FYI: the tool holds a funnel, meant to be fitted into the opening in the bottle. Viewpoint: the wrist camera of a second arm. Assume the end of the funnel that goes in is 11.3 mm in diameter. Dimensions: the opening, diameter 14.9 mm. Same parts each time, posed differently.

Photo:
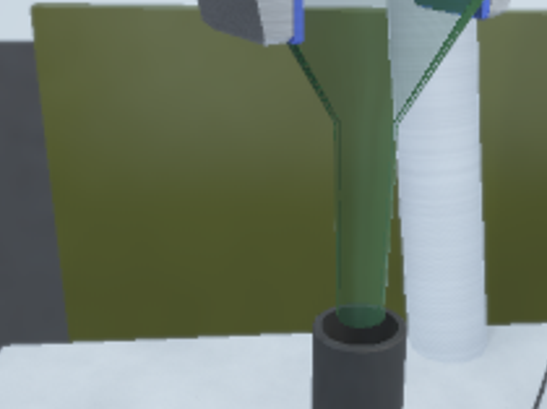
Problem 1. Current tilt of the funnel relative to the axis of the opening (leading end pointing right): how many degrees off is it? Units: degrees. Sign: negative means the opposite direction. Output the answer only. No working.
0.0
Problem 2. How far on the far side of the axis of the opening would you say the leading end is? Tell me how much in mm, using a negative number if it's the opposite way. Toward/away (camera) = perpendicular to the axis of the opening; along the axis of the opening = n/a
0.0
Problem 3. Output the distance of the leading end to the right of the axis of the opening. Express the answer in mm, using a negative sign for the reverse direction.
0.0
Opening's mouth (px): [359, 325]

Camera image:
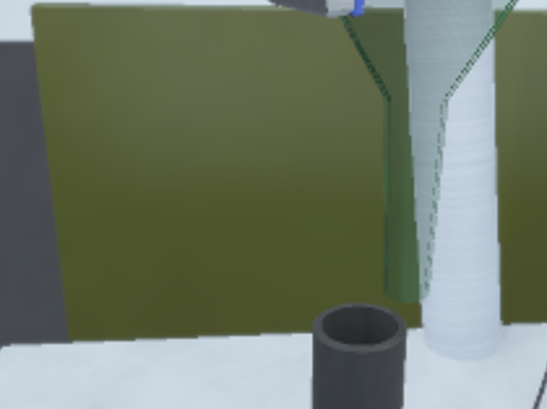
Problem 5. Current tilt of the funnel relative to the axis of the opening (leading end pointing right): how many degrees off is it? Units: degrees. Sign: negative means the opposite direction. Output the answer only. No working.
0.0
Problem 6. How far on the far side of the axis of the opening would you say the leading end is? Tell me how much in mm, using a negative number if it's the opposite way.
3.6
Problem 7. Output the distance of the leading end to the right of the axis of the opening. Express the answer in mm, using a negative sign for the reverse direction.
8.6
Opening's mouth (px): [359, 325]

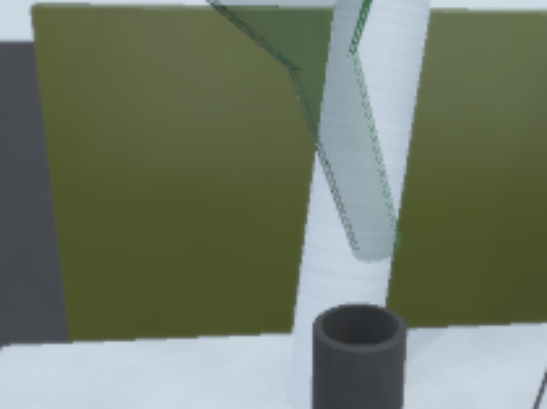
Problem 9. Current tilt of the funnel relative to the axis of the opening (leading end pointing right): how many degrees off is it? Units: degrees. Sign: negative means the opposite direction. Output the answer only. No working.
14.8
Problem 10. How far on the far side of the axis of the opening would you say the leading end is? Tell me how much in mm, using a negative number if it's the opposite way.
-3.2
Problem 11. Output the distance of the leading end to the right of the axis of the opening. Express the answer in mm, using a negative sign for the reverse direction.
2.6
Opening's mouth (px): [359, 325]

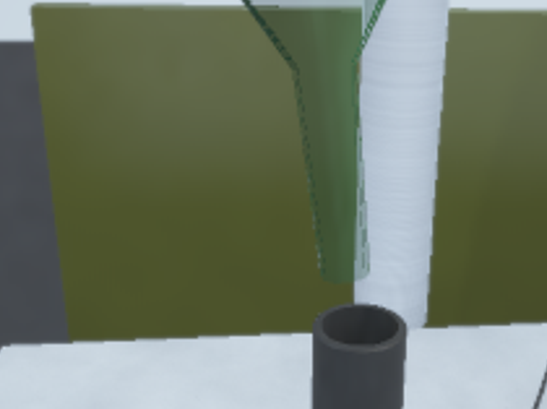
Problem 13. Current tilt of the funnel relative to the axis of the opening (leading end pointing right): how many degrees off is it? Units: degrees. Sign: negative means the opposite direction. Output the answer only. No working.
6.8
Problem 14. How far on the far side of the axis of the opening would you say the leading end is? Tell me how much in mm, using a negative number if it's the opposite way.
-1.4
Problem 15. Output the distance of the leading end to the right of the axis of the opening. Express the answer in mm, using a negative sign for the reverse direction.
-3.0
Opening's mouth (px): [359, 325]

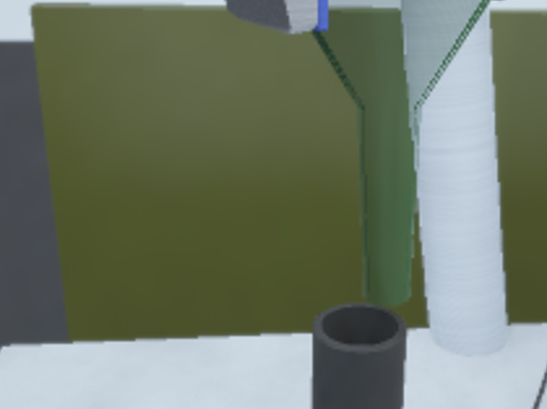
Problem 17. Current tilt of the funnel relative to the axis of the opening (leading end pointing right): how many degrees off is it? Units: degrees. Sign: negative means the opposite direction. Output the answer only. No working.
1.6
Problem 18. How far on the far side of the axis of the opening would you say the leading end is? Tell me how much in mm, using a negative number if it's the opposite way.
4.8
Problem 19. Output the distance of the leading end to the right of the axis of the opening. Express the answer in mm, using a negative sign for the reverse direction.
5.0
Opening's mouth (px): [359, 325]

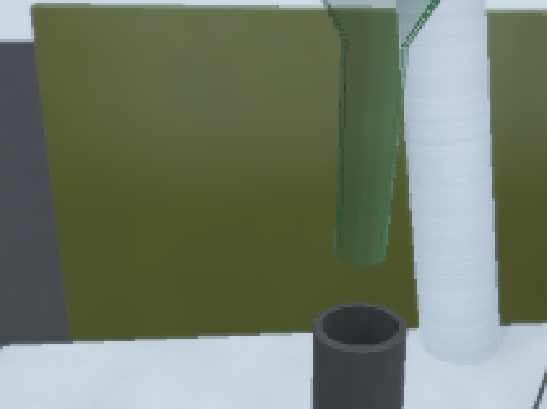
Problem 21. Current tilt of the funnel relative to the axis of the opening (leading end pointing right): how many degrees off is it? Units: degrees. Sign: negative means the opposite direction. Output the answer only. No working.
-2.3
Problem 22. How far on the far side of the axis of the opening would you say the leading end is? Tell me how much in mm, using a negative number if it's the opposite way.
-4.1
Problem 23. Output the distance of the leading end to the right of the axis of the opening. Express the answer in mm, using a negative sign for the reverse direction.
-0.5
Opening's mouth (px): [359, 325]

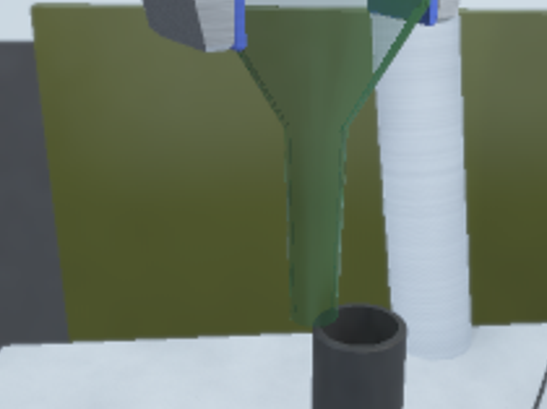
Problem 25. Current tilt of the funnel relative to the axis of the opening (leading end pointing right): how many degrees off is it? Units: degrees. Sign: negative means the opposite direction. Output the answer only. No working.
-0.2
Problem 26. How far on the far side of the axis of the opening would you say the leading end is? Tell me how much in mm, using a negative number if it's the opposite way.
3.2
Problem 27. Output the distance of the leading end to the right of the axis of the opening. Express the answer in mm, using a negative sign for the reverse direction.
-9.0
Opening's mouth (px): [359, 325]

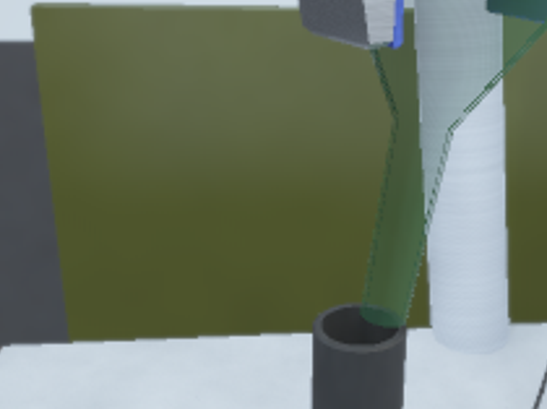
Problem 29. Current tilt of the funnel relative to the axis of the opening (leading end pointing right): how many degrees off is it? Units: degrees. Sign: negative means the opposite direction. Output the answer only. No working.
-8.9
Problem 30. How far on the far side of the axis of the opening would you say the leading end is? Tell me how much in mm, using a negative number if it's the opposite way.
1.4
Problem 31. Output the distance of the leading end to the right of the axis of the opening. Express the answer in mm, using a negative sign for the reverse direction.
4.4
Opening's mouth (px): [359, 325]
